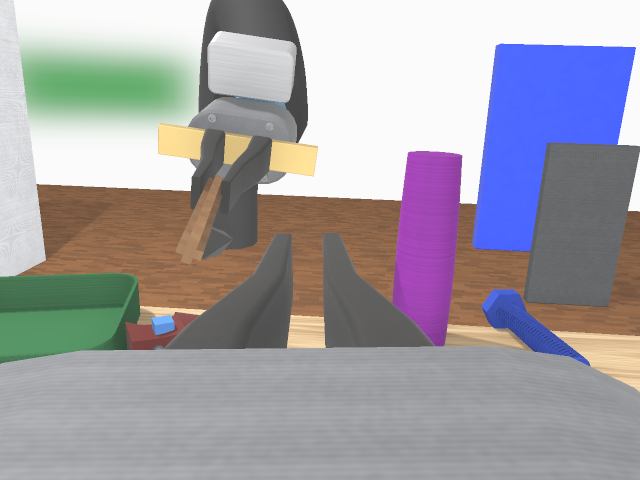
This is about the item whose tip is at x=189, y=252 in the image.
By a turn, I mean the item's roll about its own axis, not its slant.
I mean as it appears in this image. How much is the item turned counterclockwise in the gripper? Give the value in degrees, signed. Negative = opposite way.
-15.7
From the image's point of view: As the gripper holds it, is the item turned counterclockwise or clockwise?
clockwise
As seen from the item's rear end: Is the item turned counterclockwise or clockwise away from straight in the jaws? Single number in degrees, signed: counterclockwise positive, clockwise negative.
15.7
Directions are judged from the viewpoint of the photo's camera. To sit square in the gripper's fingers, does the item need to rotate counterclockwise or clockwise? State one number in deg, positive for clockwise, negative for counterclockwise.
-15.7
